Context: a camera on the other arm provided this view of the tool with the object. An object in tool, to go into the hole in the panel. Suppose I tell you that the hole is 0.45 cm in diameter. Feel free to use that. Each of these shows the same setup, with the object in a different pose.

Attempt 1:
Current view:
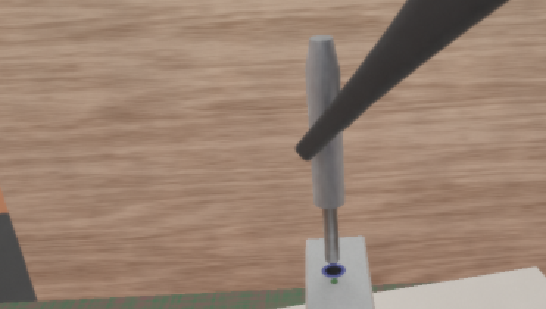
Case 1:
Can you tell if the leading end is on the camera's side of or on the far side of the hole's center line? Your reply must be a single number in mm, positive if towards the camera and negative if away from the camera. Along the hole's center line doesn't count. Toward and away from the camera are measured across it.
-0.1
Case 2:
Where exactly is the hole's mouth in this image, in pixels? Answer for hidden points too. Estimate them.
[333, 270]
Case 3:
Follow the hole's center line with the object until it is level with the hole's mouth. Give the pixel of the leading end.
[333, 270]

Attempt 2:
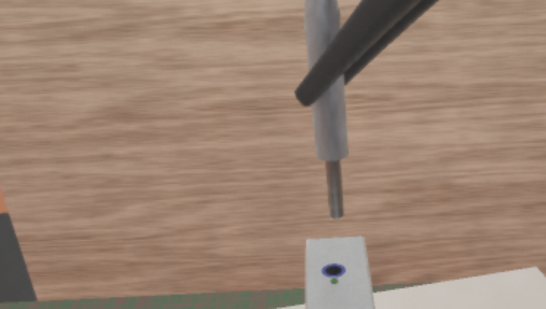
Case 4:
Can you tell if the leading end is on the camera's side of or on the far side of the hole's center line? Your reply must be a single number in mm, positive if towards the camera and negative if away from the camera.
-2.7
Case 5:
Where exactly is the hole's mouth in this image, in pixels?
[333, 270]
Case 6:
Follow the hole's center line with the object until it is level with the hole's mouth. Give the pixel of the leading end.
[339, 264]

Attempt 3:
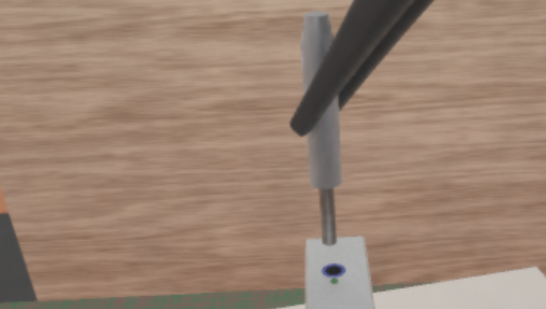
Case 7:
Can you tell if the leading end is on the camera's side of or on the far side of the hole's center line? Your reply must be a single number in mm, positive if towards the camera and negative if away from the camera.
-0.9
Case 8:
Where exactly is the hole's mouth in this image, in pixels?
[333, 270]
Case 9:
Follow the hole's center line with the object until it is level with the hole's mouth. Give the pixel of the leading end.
[331, 268]

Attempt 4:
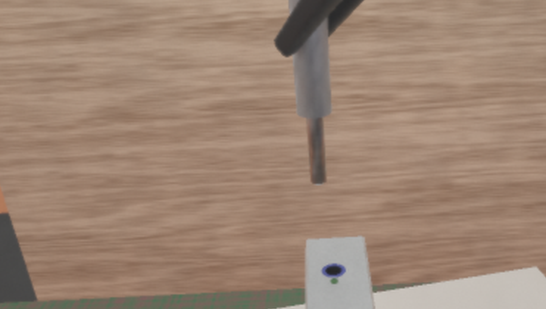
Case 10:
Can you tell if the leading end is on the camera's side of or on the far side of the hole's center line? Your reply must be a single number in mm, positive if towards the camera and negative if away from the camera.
3.1
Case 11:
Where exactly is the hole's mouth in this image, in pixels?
[333, 270]
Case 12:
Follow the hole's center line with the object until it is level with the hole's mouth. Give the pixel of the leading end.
[324, 277]

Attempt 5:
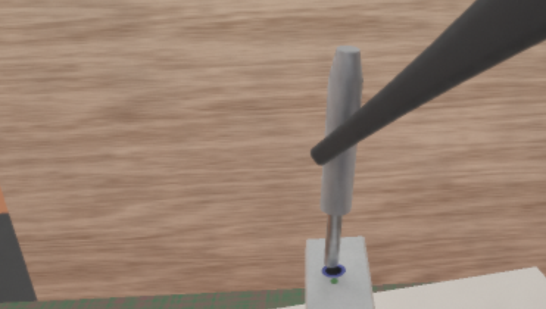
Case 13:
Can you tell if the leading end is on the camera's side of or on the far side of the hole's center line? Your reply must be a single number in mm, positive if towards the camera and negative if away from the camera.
-1.5
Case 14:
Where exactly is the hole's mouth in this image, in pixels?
[333, 270]
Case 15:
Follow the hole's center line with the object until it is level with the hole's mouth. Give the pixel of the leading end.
[331, 267]

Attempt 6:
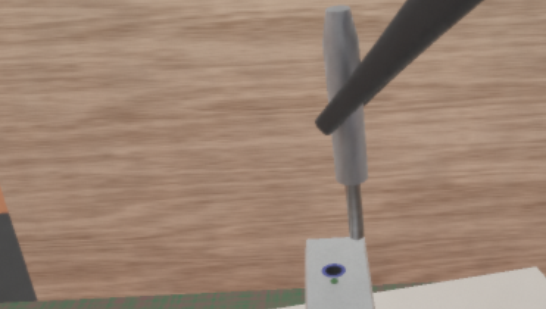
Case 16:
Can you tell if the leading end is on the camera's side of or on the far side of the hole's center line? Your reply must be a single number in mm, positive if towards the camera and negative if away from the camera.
-0.4
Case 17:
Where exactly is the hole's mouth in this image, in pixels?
[333, 270]
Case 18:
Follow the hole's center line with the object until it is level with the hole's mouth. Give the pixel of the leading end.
[358, 268]

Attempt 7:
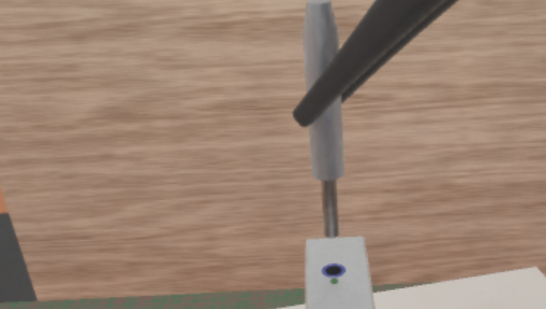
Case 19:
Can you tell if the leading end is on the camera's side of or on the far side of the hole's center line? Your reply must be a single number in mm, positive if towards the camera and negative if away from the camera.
0.0
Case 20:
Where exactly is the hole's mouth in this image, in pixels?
[333, 270]
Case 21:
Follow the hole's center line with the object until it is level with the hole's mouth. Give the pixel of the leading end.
[333, 270]
